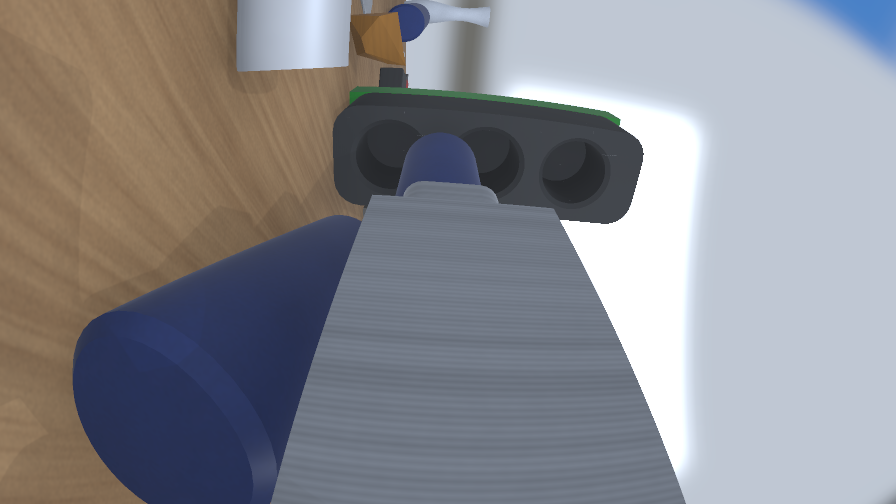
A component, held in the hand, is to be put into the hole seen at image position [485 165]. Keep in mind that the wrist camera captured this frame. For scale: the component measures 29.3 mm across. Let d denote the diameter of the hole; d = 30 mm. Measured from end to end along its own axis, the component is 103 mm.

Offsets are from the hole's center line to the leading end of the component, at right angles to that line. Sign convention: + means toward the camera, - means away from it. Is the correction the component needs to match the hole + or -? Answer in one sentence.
The correction is -.
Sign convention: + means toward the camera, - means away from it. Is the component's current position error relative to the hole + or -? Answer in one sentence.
The error is +.
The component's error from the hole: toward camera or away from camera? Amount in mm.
Toward camera, 4.3 mm.
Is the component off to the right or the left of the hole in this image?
The left
